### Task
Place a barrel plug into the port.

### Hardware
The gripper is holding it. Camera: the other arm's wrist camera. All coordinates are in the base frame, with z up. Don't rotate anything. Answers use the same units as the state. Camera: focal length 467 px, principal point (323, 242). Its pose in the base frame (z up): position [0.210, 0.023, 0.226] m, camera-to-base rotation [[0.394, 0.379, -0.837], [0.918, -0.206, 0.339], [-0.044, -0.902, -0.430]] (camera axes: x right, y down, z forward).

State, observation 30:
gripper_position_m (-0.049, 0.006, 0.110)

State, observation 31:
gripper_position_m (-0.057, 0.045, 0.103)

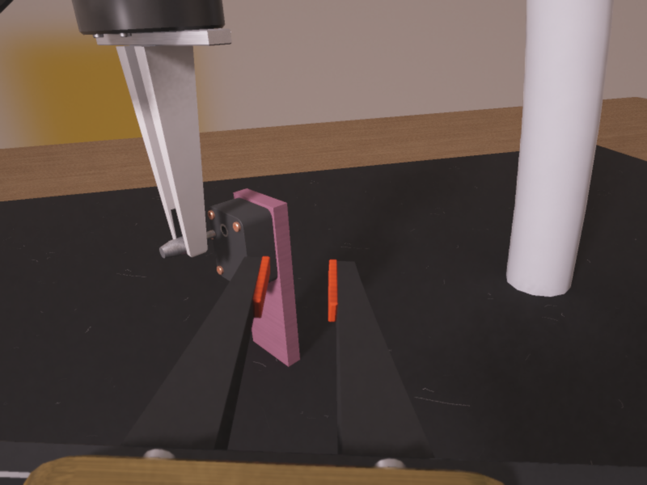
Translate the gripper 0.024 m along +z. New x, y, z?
(-0.057, 0.045, 0.127)

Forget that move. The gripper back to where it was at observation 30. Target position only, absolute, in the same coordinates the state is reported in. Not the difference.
(-0.049, 0.006, 0.110)
